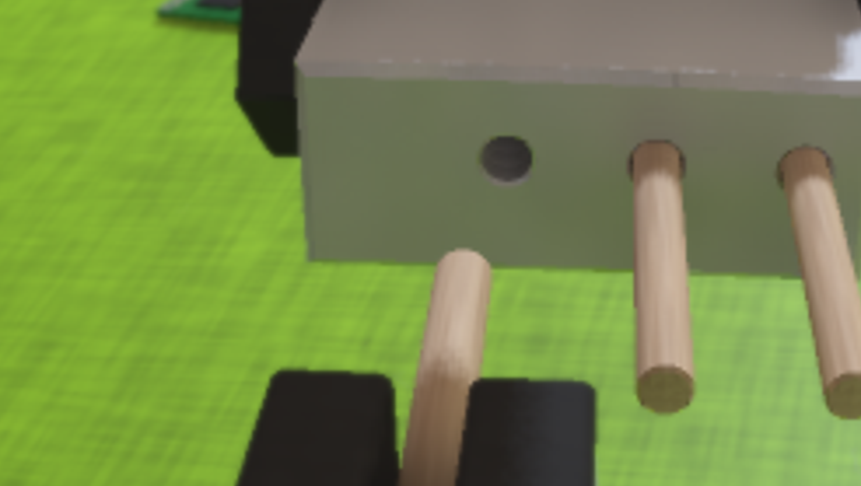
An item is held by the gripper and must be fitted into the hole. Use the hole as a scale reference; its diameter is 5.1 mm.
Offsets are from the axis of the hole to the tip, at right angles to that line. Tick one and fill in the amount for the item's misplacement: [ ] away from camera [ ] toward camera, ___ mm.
Toward camera, 4.3 mm

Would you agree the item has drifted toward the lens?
Yes

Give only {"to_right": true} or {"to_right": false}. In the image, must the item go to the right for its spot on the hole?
{"to_right": true}

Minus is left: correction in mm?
2.2 mm
